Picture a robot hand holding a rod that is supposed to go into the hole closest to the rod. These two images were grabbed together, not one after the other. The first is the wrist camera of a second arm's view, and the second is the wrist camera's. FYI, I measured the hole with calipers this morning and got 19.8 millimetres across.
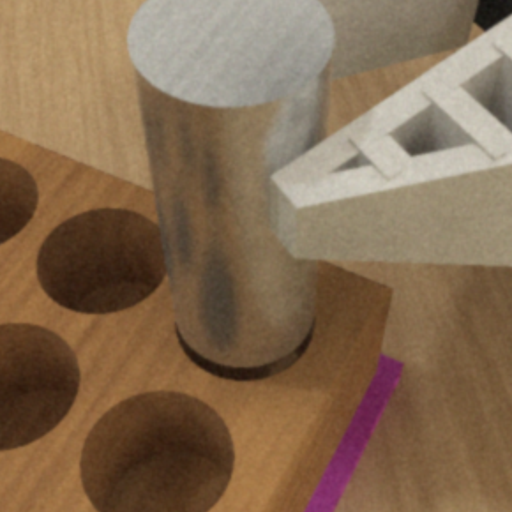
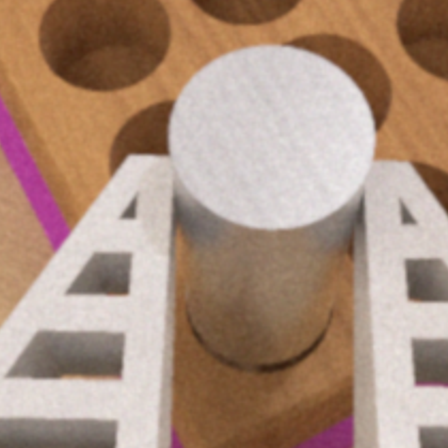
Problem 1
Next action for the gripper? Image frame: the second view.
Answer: It's lined up and straight, so push it straight in.
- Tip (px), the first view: (244, 306)
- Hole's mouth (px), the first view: (245, 320)
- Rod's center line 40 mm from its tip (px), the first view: (233, 79)
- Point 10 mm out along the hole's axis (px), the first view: (243, 278)
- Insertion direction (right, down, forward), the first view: [-0.01, 0.53, 0.85]
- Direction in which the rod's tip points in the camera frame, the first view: [-0.01, 0.53, 0.85]
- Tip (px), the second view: (259, 293)
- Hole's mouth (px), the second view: (259, 302)
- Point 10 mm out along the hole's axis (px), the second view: (261, 276)
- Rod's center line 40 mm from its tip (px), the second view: (269, 159)
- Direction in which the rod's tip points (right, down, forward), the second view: [-0.01, 0.38, 0.92]
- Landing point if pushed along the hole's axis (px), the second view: (258, 301)
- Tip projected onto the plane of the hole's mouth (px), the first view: (245, 320)
